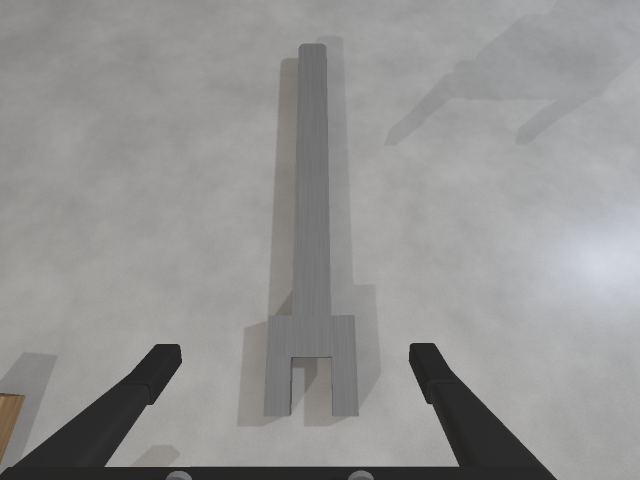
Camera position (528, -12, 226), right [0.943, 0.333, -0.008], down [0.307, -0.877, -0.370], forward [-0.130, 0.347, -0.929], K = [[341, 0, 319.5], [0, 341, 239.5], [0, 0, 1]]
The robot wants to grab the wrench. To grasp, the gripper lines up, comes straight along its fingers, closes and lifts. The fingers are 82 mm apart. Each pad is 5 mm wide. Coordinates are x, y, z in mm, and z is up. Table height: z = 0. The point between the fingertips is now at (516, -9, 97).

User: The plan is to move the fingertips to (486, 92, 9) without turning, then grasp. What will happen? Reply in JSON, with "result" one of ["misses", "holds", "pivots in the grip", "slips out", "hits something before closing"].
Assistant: {"result": "holds"}

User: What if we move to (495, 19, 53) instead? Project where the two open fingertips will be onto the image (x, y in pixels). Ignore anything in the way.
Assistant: (204, 292) and (362, 291)

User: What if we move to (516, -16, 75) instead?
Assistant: (194, 373) and (391, 373)
